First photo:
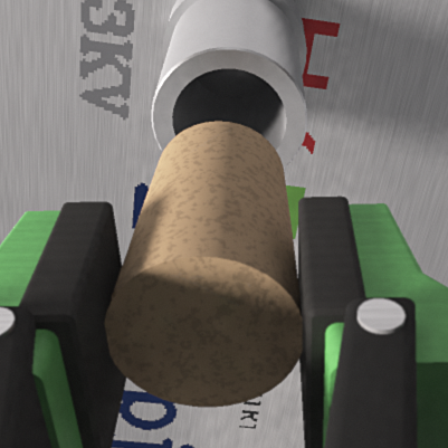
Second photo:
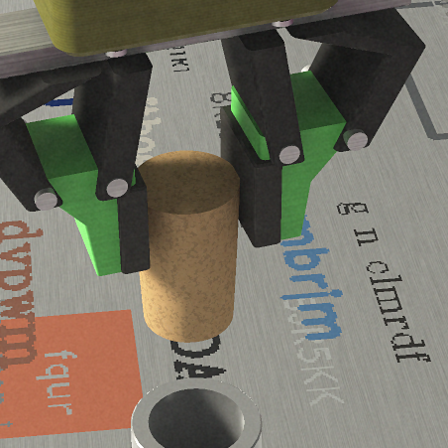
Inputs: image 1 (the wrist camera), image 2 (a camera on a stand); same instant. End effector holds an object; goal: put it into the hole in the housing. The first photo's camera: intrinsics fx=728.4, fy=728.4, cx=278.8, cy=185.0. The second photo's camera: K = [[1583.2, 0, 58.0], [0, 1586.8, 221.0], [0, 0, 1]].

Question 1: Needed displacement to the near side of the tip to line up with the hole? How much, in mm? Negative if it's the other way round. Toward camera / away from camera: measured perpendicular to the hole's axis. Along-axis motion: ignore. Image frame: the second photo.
+4.6
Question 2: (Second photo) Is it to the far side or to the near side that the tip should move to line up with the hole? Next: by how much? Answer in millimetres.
4.6 mm to the near side
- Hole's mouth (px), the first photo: (229, 122)
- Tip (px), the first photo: (220, 178)
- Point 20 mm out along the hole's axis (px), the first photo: (225, 170)
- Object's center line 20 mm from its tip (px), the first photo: (213, 250)
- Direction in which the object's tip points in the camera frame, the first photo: [-0.02, -0.51, 0.86]
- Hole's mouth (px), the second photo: (196, 421)
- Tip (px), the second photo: (188, 312)
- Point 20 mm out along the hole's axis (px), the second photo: (195, 360)
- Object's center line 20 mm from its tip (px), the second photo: (186, 245)
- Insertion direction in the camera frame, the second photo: [0.06, 0.80, 0.60]
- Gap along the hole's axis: 30.9 mm
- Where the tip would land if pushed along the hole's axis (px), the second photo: (189, 408)
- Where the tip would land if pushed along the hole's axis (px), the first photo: (227, 100)
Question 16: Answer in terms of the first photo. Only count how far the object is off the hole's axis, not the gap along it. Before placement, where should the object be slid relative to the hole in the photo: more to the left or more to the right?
It should be slid more to the right.
